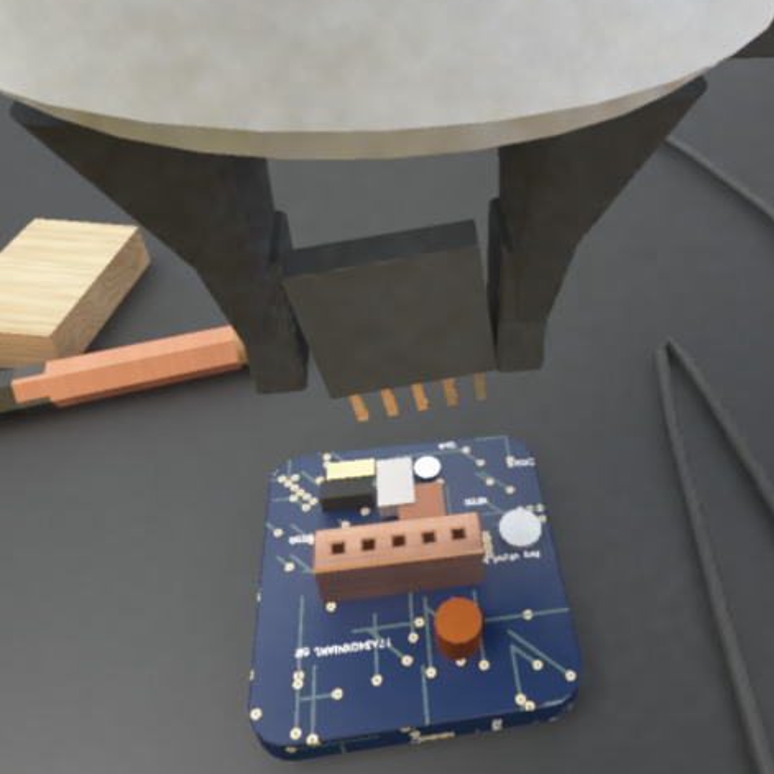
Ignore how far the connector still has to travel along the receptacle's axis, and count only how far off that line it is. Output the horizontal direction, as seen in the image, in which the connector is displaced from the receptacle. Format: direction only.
right

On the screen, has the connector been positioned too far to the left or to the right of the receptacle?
It has been positioned too far to the right.

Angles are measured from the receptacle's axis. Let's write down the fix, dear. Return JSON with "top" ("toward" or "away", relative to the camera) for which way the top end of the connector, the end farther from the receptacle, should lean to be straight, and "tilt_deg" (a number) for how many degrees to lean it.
{"top": "away", "tilt_deg": 5}

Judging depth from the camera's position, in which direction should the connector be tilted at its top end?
Away from the camera's position

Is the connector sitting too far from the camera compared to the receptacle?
Yes

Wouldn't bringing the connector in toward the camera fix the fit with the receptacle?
Yes

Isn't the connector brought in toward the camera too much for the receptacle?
No

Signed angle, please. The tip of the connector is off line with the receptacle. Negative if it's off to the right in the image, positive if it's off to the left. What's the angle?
-7°

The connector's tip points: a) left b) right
b

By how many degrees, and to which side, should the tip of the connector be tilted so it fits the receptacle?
7° to the left
